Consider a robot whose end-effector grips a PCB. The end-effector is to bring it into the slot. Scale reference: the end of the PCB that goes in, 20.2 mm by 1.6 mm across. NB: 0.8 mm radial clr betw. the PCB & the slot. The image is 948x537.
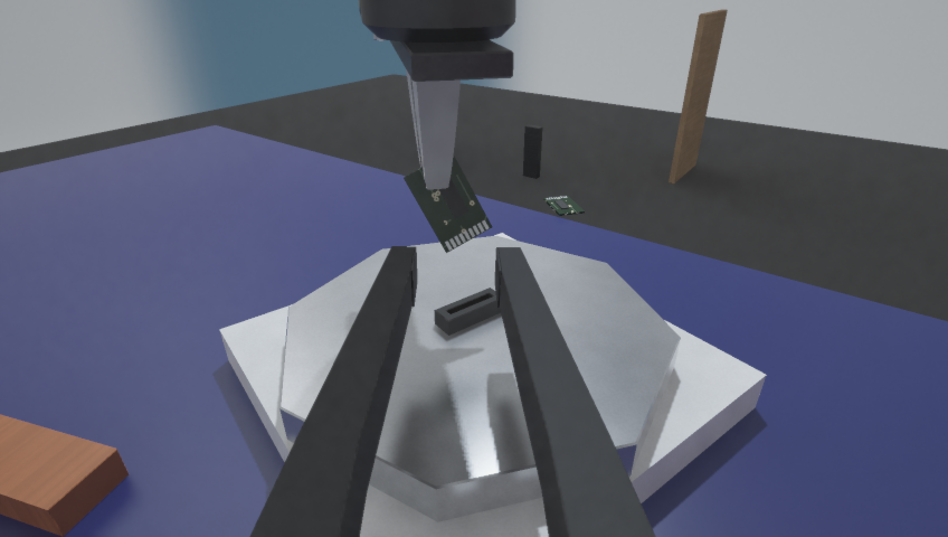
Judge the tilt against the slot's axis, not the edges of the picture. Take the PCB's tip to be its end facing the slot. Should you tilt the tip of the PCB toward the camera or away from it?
away
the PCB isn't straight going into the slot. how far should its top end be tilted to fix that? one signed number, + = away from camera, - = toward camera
-14°
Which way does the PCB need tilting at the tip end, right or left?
Left
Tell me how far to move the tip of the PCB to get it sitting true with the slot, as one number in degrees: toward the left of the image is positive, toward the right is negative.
28°
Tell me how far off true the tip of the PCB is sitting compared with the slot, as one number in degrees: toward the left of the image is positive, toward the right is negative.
-28°
